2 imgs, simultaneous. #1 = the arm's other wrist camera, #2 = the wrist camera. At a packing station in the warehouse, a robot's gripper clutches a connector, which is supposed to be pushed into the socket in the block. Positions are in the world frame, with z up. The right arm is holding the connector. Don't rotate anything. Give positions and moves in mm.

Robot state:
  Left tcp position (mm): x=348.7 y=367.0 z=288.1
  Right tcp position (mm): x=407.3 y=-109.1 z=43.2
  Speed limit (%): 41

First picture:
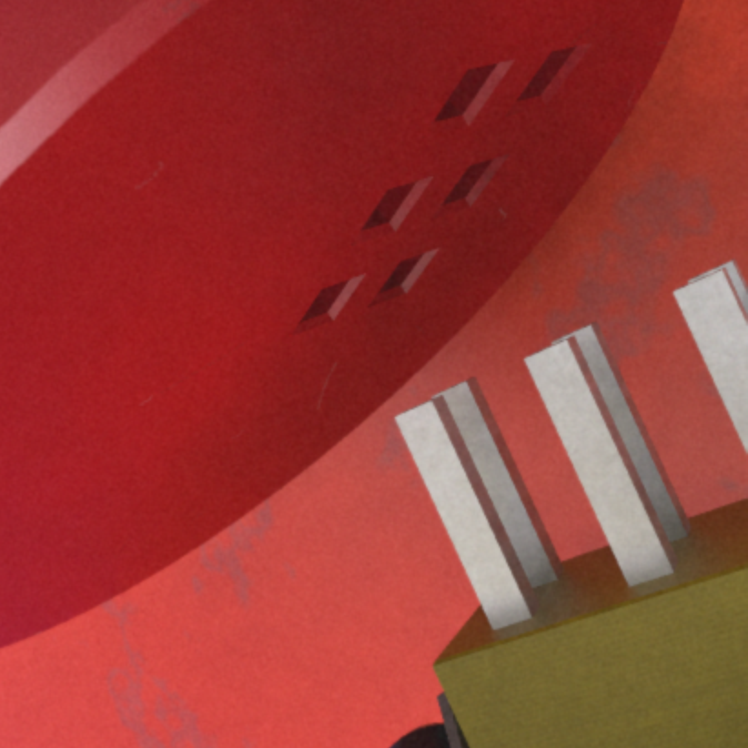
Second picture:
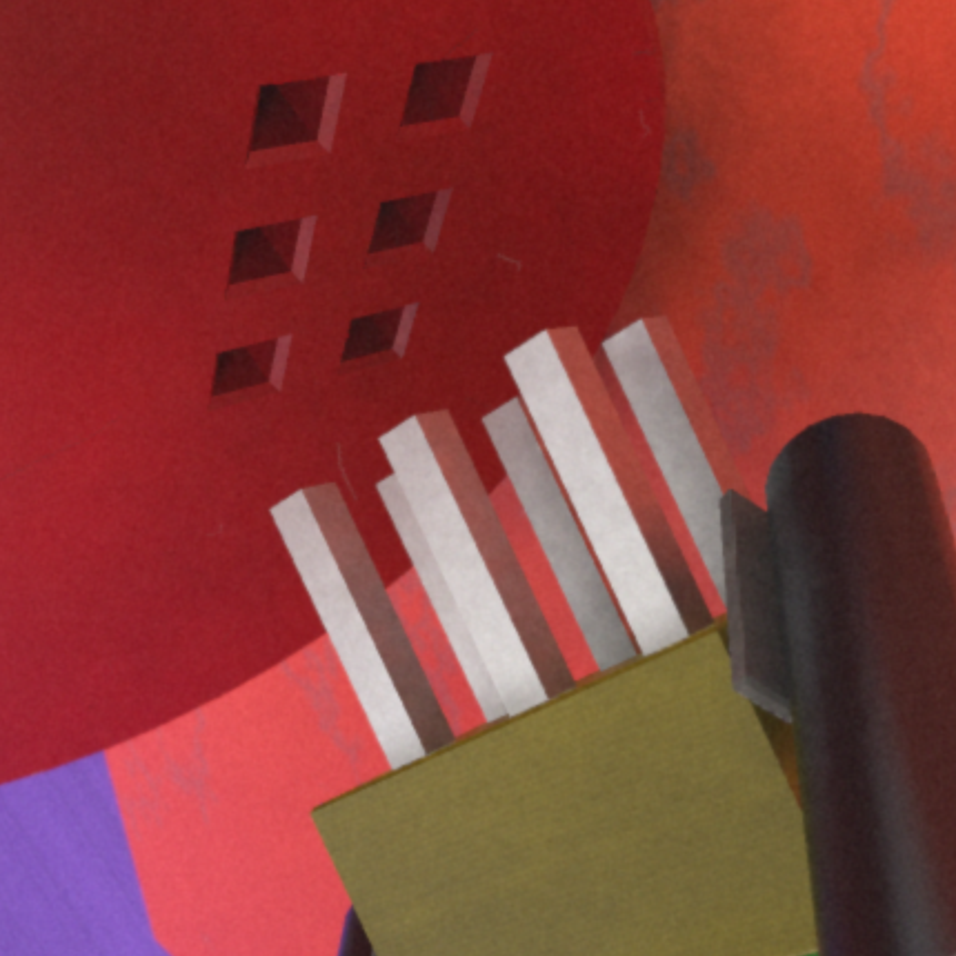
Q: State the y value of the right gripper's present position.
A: -109.1
